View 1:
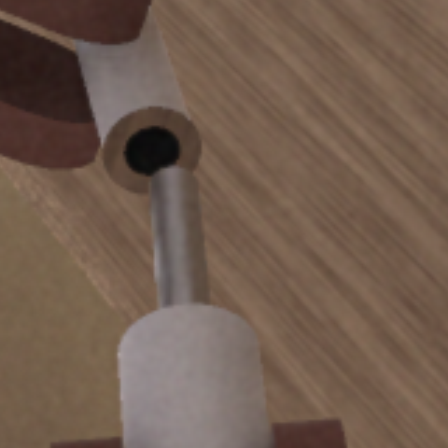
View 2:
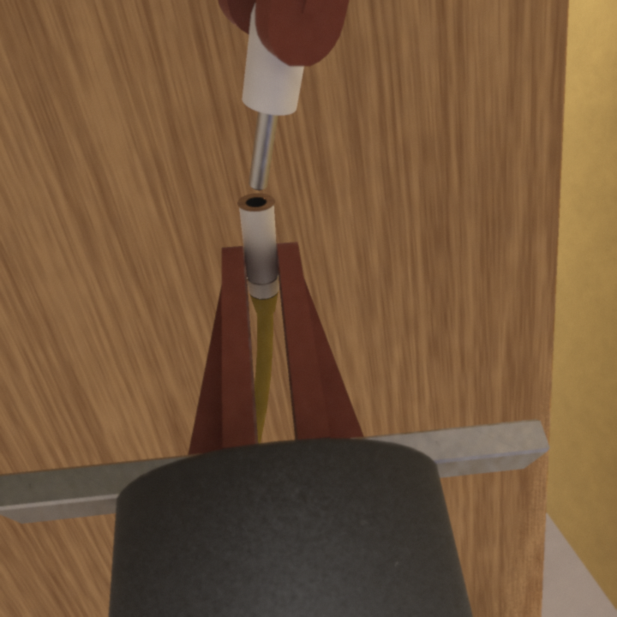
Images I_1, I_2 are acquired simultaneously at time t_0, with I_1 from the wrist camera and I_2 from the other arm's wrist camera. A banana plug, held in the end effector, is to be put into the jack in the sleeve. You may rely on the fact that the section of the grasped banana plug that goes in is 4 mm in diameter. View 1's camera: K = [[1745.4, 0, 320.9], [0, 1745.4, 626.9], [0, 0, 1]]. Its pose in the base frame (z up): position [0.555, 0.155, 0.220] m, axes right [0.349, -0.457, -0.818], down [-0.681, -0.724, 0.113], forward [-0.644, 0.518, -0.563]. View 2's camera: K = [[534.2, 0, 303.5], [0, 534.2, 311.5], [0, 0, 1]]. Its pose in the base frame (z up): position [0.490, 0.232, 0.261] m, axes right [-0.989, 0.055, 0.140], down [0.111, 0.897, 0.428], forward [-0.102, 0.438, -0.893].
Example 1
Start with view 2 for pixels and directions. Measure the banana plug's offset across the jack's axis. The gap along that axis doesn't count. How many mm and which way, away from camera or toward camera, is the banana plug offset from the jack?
1.5 mm away from the camera.
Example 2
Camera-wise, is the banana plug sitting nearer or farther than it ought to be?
farther
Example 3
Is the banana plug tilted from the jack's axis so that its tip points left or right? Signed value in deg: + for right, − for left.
-11
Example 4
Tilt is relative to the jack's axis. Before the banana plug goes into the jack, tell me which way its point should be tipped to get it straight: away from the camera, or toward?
Toward
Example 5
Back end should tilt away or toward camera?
away
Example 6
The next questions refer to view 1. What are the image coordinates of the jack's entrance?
(152, 151)
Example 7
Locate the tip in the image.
(172, 180)
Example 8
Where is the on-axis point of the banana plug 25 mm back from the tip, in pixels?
(195, 426)
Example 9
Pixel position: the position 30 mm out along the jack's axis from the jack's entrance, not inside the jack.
(226, 392)
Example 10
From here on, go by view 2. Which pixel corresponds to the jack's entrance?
(256, 202)
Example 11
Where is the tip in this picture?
(257, 187)
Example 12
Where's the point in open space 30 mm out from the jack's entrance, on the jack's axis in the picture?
(243, 50)
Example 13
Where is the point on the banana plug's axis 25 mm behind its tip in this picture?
(274, 65)
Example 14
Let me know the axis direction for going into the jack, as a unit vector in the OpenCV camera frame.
[0.02, 0.76, 0.65]
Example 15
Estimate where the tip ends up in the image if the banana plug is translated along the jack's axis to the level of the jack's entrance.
(258, 198)
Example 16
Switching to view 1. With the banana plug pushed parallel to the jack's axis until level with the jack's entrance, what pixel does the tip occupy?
(166, 161)
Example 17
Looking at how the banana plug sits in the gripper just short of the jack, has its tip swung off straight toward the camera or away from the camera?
Its tip has swung 8° toward the camera.
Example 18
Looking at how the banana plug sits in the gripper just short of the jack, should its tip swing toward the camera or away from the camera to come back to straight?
Its tip should swing 8° away from the camera.
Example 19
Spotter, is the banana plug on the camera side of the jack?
No
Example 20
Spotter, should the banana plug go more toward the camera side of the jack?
Yes
